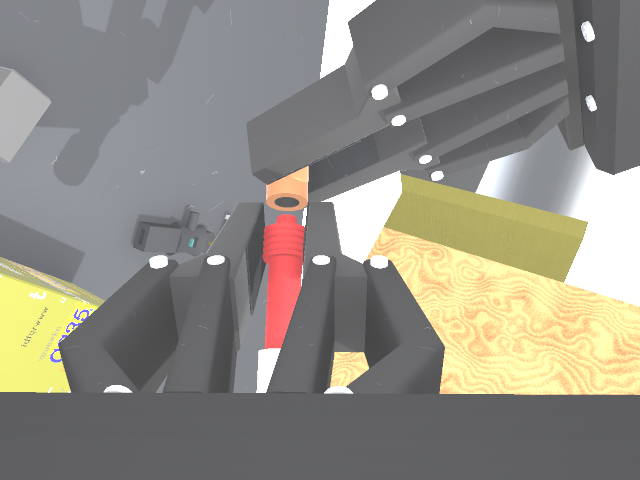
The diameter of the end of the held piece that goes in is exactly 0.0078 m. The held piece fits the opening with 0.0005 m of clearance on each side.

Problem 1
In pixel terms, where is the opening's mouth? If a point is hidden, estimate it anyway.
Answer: x=286, y=202
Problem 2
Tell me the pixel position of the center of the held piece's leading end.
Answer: x=286, y=218
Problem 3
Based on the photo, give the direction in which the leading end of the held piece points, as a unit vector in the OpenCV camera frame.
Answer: [0.00, -0.93, 0.36]
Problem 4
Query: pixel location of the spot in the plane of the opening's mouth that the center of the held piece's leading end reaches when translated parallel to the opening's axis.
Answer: x=287, y=205
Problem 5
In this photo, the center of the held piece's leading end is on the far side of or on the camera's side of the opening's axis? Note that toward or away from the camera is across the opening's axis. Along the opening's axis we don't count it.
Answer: far side
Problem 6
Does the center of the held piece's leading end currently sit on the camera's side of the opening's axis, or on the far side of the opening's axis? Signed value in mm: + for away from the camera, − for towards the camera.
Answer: 2
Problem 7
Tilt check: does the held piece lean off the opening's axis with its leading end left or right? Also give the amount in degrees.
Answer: 0°
